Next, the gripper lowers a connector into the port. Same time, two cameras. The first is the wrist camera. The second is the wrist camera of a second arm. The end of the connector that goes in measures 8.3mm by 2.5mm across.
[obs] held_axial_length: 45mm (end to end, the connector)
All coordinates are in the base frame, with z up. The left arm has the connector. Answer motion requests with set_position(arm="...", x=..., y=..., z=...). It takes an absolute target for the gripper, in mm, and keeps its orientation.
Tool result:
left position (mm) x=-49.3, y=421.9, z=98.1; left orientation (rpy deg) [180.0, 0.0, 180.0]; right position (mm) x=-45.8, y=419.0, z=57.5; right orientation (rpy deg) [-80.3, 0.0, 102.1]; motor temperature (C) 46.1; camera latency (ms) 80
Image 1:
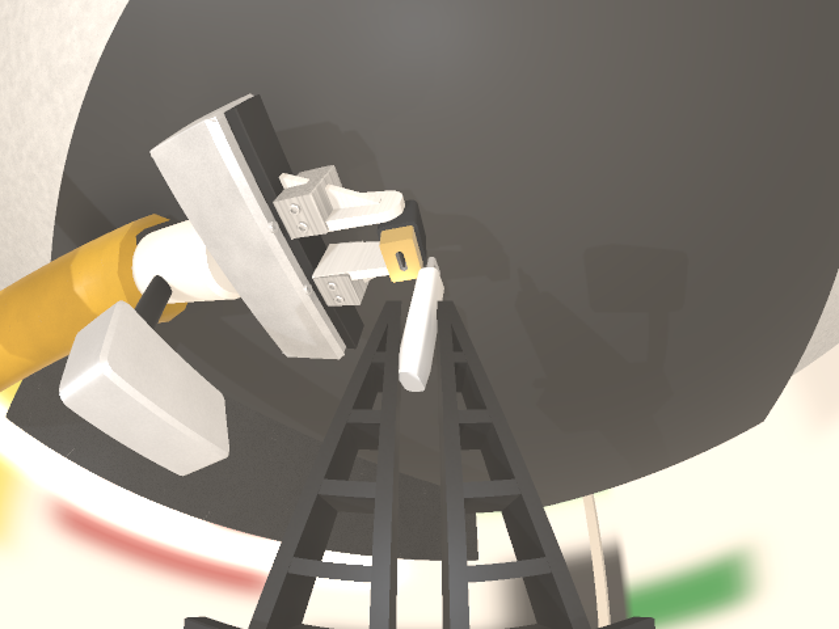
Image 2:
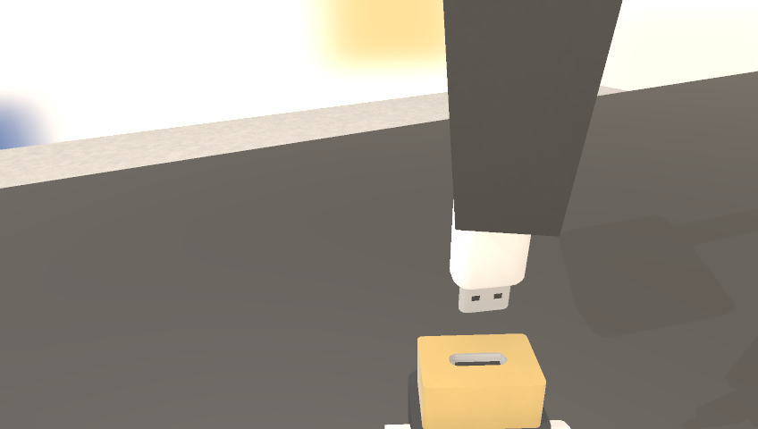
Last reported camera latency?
80 ms

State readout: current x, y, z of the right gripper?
x=-45.8, y=419.0, z=57.5

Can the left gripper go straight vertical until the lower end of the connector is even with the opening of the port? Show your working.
Now at x=-49.3, y=421.9, z=98.1
Move by x=0.0, y=0.0, z=-1.7
x: -49.3 + 0.0 = -49.3
y: 421.9 + 0.0 = 421.9
z: 98.1 - 1.7 = 96.4
Answer: set_position(arm="left", x=-49.3, y=421.9, z=96.4)
